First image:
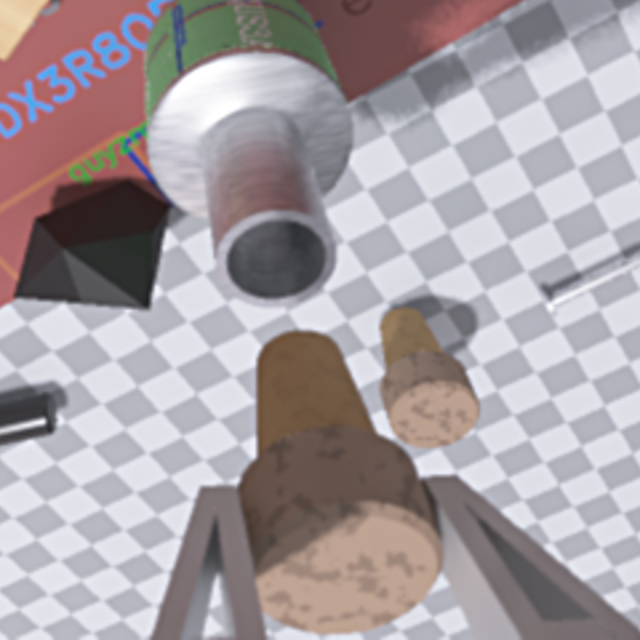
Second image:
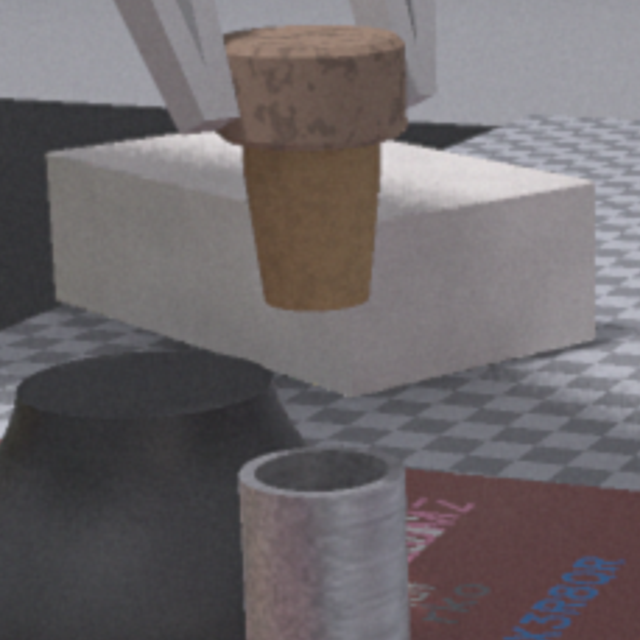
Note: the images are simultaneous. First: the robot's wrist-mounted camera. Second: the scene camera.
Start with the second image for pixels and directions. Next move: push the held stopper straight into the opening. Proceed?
Yes. It's lined up and straight, so push it straight in.
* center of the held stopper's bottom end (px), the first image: (299, 362)
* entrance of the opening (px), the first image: (276, 260)
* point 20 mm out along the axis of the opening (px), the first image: (295, 350)
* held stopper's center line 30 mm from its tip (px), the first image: (341, 559)
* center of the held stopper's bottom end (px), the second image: (317, 298)
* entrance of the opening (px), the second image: (322, 470)
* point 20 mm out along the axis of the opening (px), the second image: (316, 316)
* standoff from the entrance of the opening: 22.2 mm
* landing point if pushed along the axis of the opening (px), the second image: (323, 470)
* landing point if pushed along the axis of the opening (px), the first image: (276, 261)
